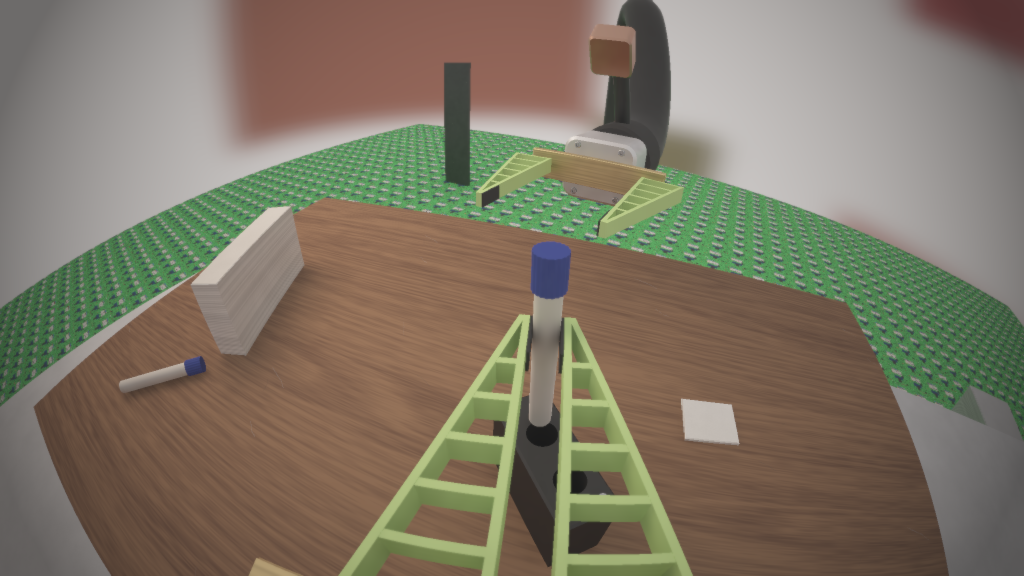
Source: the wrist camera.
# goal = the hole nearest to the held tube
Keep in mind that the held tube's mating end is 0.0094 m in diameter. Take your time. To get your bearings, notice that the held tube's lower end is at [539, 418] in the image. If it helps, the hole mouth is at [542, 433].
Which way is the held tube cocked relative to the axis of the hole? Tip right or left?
right
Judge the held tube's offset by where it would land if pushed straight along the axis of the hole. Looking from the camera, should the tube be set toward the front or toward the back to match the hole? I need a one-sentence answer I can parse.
It should be set toward the front.
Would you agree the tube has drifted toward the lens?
No
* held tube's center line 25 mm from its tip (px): [542, 378]
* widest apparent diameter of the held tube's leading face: 20 px
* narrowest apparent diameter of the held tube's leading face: 15 px
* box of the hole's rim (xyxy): [525, 421, 558, 446]
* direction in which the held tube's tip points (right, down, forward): [0.00, 0.84, 0.55]
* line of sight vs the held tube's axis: 38°
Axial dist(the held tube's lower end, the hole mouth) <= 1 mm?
yes
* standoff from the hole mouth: 0 mm
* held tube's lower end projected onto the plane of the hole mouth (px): [539, 419]
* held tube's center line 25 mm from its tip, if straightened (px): [545, 378]
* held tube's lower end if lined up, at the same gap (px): [542, 433]
